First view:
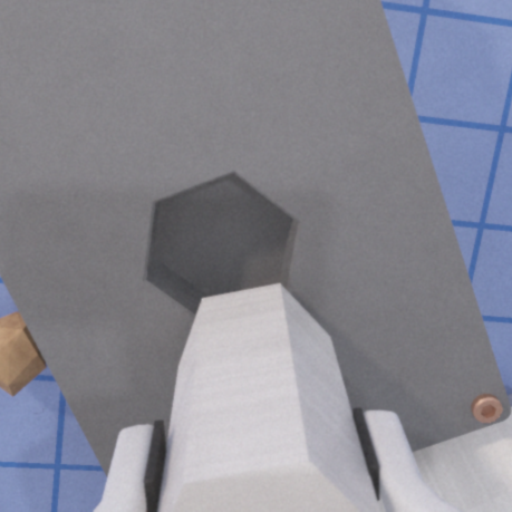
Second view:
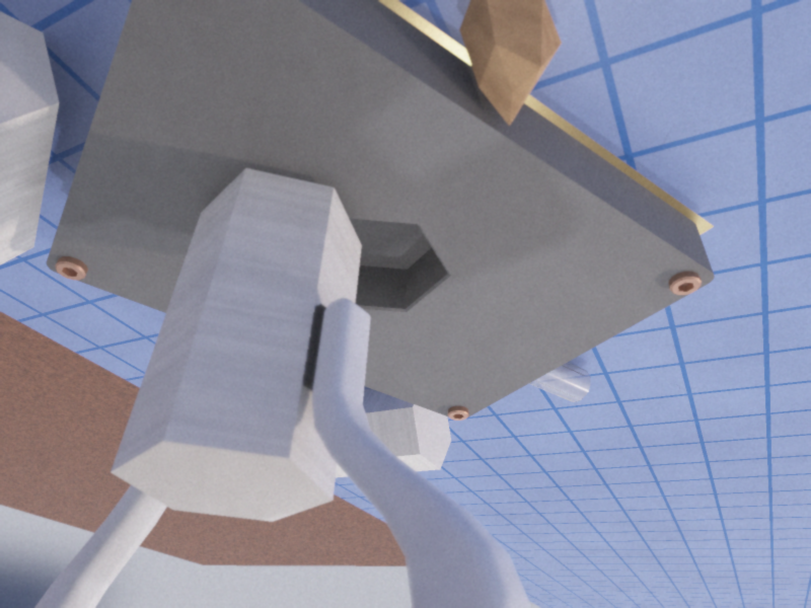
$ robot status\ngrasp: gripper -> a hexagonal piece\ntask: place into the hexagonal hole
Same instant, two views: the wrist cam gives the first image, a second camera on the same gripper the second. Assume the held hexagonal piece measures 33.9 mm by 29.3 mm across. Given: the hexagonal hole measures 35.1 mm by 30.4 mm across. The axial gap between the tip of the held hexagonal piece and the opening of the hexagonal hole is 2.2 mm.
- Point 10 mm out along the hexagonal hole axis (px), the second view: [369, 303]
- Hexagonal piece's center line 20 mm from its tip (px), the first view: [257, 405]
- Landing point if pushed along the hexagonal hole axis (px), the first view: [254, 346]

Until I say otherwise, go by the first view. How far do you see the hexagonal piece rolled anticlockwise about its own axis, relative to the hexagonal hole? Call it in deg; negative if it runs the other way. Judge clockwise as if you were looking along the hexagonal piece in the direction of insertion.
-9.9

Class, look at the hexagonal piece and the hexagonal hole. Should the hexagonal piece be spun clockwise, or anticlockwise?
anticlockwise

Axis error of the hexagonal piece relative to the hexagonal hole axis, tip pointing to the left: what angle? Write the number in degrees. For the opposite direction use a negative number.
0.0
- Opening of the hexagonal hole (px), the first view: [221, 252]
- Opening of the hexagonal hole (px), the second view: [373, 269]
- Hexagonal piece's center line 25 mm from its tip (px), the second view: [261, 325]

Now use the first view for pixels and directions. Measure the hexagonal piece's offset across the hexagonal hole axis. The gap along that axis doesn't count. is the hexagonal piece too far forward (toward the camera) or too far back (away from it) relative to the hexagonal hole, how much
too far back, 22 mm

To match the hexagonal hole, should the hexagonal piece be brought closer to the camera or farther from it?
Closer
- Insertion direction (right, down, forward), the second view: [0.04, -0.79, 0.61]
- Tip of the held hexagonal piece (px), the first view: [254, 351]
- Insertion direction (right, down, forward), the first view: [-0.03, -0.26, 0.96]

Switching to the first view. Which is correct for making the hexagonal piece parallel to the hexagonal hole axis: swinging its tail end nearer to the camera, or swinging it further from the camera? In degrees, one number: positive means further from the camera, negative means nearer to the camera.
0.0
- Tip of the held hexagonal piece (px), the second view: [283, 229]
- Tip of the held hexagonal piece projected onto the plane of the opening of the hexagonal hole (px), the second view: [284, 222]
